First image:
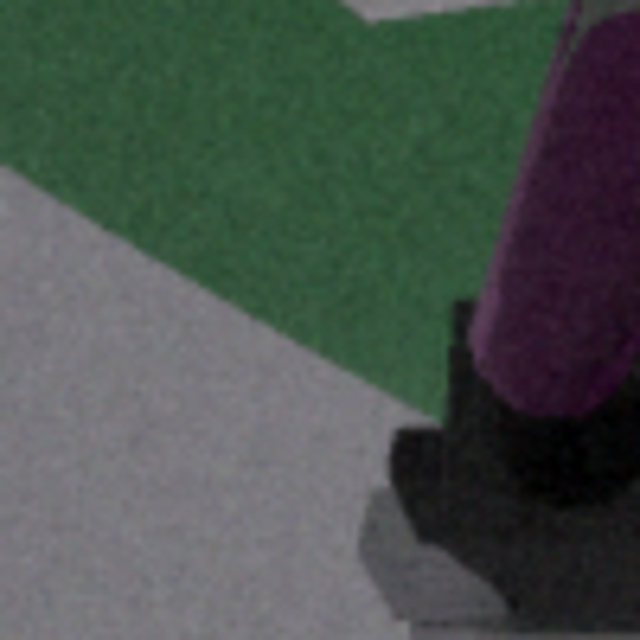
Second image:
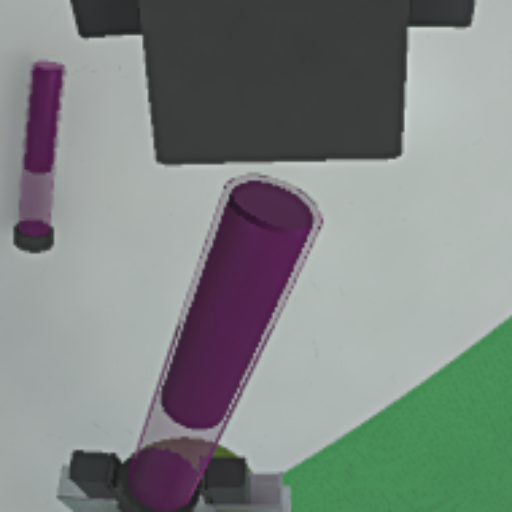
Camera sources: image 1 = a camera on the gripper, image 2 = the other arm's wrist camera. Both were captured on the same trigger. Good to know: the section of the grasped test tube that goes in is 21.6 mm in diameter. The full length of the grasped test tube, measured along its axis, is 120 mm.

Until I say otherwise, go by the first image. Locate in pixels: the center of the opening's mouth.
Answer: (573, 425)
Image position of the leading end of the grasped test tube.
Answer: (549, 343)
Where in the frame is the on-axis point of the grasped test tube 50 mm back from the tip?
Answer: (625, 170)
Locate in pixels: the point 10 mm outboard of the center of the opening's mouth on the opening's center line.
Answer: (559, 405)
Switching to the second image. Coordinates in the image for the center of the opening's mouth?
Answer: (273, 124)
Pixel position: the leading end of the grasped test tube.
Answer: (275, 199)
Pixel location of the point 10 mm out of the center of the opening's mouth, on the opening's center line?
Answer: (274, 174)
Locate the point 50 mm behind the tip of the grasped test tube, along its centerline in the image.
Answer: (209, 363)
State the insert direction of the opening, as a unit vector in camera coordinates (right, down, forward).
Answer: [-0.03, -0.89, -0.46]
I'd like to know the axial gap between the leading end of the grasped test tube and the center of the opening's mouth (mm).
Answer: 18.7 mm
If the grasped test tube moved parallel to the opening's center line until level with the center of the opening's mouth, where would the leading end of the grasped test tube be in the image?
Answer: (272, 113)
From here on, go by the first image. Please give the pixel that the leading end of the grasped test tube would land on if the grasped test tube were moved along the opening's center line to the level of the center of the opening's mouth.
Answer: (575, 386)
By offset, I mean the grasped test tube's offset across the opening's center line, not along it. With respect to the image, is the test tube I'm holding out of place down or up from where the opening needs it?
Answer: up
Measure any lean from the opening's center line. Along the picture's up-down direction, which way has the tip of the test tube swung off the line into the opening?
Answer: Downward
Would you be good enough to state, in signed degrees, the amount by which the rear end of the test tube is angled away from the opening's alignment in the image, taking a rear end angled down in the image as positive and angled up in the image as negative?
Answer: -2.5°
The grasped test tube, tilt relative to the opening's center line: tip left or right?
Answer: left
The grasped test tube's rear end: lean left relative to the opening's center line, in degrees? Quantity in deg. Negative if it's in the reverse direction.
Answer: -20.7
